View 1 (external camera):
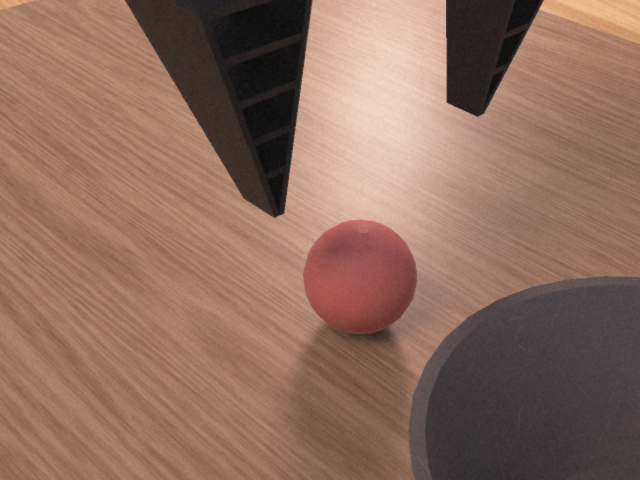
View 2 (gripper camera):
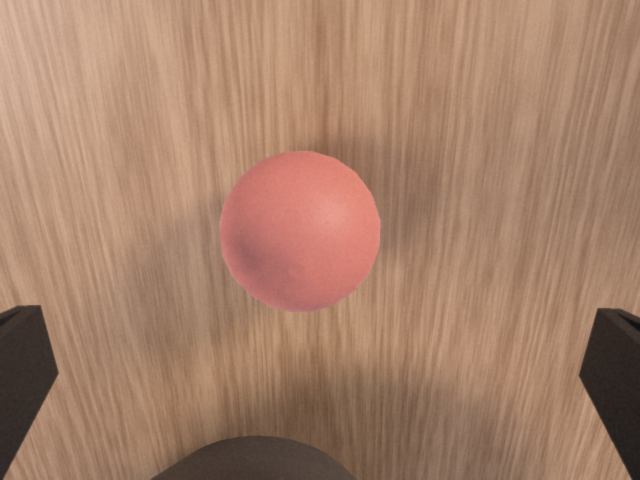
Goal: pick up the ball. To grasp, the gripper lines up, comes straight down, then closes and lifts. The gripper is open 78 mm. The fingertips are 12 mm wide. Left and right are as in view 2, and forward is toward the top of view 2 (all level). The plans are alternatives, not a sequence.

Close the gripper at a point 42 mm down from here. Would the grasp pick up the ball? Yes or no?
Yes

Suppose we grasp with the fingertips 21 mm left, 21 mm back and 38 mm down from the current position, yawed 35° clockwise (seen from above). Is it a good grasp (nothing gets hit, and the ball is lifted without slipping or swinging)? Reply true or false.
false

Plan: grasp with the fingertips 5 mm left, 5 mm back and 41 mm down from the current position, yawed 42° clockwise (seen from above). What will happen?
It's held firmly, and lifts cleanly.

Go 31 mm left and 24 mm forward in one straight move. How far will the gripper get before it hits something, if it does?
All the way

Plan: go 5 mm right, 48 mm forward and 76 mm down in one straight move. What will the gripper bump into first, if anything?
The table
